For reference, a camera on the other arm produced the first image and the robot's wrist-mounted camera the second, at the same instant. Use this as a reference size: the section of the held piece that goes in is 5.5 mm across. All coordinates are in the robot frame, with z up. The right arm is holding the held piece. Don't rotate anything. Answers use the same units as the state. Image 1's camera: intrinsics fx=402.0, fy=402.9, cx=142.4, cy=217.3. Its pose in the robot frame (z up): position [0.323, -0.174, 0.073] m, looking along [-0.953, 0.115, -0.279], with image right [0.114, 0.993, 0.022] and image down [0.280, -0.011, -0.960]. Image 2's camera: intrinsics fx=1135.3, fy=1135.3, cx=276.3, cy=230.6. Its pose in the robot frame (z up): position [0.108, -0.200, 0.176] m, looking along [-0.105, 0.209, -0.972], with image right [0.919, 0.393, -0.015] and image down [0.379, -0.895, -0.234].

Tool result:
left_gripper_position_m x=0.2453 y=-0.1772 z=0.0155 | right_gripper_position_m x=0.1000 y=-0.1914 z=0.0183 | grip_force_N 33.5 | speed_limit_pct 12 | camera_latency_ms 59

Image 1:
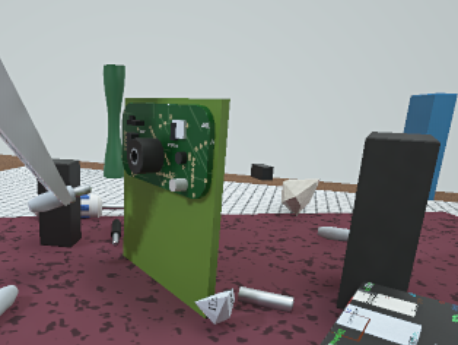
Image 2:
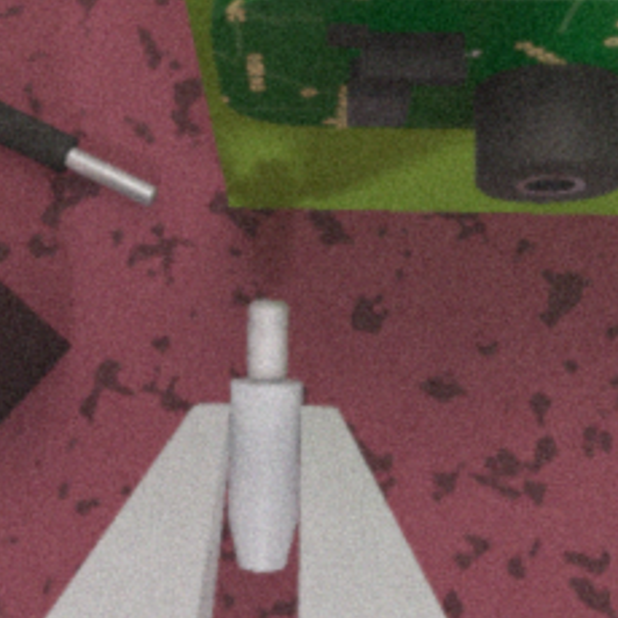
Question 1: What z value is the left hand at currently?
0.0155 m
